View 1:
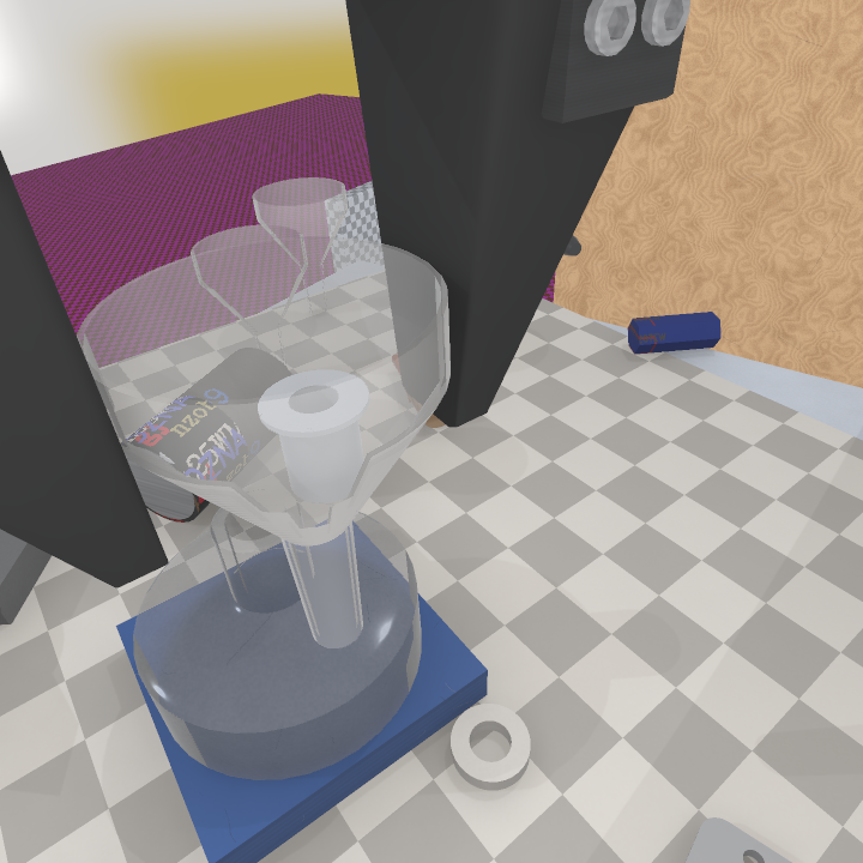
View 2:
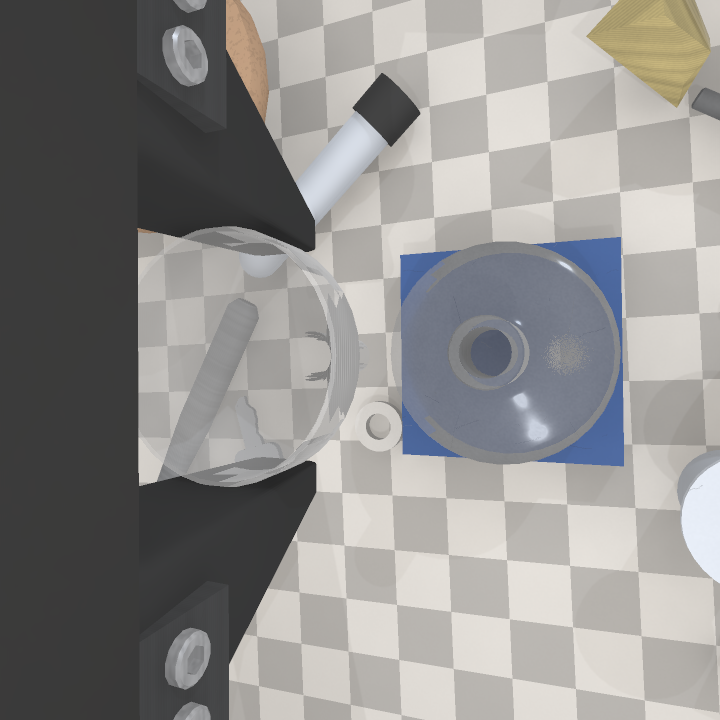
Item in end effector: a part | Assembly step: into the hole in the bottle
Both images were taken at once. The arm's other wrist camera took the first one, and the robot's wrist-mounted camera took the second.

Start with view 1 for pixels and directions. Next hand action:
Shift the part 9.7 mm left and 33.1 mm away from the camera. Then guide it straight in.
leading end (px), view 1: x=337, y=626
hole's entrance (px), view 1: x=255, y=517
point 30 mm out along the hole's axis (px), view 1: x=221, y=399
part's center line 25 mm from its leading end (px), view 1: x=315, y=524
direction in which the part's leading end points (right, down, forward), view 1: [0.05, 0.80, 0.59]
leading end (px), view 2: x=354, y=355
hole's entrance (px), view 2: x=484, y=352
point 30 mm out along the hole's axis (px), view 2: x=463, y=352
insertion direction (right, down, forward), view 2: [0.36, 0.00, 0.93]
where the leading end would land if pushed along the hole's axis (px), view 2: x=354, y=355
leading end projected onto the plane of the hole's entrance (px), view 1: x=337, y=626
